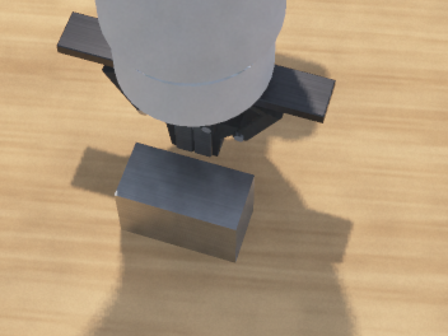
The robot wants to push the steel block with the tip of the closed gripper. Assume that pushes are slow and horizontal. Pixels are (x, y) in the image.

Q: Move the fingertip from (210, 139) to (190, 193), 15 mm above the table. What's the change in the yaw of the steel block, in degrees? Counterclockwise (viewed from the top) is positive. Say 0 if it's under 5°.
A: 0
